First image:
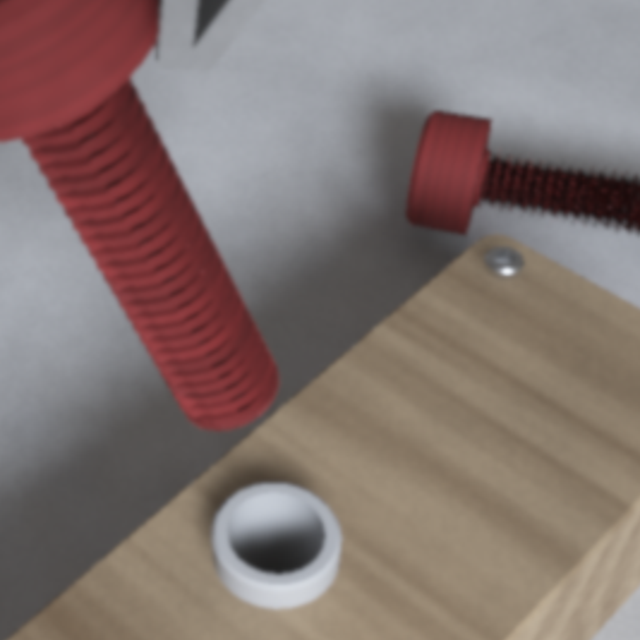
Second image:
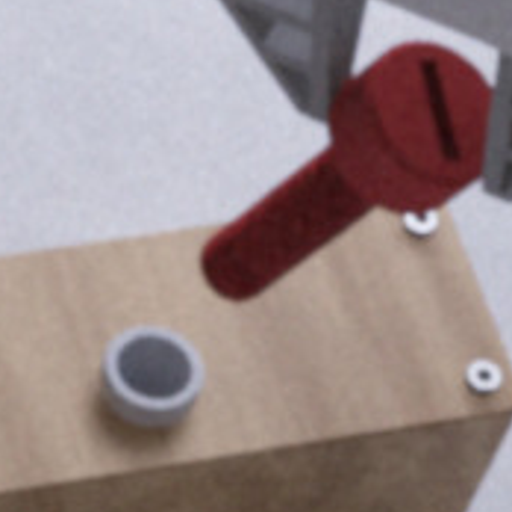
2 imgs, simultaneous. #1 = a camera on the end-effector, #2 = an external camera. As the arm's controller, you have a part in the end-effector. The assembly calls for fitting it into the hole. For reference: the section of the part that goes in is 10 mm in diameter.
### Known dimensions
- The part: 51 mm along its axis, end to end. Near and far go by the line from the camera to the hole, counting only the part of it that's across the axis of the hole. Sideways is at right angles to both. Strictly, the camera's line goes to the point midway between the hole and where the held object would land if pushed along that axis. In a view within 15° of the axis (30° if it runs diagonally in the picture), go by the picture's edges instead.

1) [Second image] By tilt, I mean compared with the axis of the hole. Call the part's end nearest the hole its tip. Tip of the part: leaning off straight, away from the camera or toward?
Away
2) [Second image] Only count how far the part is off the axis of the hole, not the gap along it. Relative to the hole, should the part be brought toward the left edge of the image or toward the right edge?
It should be brought toward the left edge.
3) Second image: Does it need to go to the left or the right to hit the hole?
left
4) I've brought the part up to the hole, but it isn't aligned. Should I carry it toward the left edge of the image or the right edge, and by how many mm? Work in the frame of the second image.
The left edge, 5 mm
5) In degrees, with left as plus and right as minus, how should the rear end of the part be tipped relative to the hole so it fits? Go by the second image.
+19°
